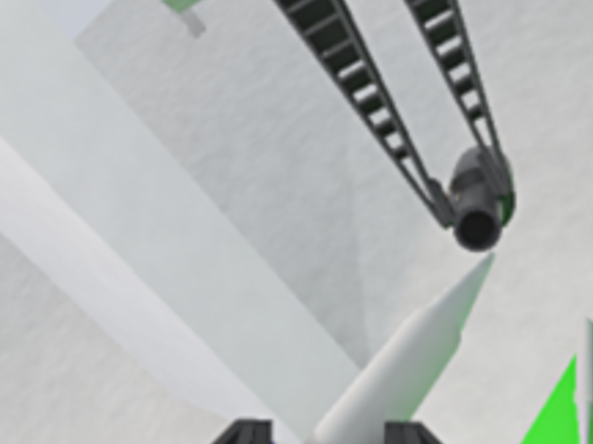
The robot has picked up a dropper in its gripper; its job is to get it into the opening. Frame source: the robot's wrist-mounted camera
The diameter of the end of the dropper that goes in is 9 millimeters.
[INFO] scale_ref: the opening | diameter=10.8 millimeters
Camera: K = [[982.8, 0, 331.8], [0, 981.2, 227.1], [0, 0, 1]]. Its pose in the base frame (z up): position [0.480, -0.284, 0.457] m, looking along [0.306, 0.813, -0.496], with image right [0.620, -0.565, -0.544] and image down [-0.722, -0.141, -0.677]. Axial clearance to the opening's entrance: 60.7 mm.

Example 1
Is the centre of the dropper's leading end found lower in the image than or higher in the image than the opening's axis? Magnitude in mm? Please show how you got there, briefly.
Tip at (491, 255), opening at (477, 228)
Gap along the axis ≈ 60.7 mm
Pushed straight in, it lands at (492, 211)
Its miss has a component of 17.8 px up in the image
Scale that way ≈ 3.48 px/mm
Offset = 17.8 / 3.48 = 5.1 mm
=> 5.1 mm higher
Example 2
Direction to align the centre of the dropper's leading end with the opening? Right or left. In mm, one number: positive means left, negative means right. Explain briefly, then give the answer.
Tip at (491, 255), opening at (477, 228)
Gap along the axis ≈ 60.7 mm
Pushed straight in, it lands at (492, 211)
Its miss has a component of 14.9 px right
Scale that way ≈ 3.58 px/mm
Offset = 14.9 / 3.58 = 4.2 mm
=> 4.2
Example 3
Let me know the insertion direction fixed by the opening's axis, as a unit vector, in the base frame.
[0.52, 0.72, -0.45]
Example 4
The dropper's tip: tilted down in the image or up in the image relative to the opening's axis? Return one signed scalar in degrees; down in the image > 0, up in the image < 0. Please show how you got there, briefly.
Tip at (491, 255)
50 mm back along its center line: (426, 342)
If it were straight, that would be at (490, 313)
The difference has a component of 34.1 px down in the image
At about 5.51 px/mm, that's 34.1 / 5.51 = 6.2 mm
Its rear end leans asin(6.2 / 50) = 7° that way, so its tip points up in the image
=> -7
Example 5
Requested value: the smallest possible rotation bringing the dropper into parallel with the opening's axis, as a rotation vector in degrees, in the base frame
[5, 5, 13]
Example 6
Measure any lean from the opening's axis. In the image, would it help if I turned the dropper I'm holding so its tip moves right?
No
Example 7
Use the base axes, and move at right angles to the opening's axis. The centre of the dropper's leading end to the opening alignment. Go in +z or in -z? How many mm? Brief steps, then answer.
Move right ≈ -4.2 mm, along [0.54, -0.69, -0.48]
Move down in the image ≈ 5.1 mm, along [-0.66, 0.01, -0.75]
z: -4.2 × -0.48 + 5.1 × -0.75 = -1.8 mm
=> 1.8 mm -z
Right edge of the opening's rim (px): (496, 229)
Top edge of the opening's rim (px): (478, 210)
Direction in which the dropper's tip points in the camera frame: [0.38, -0.29, 0.88]
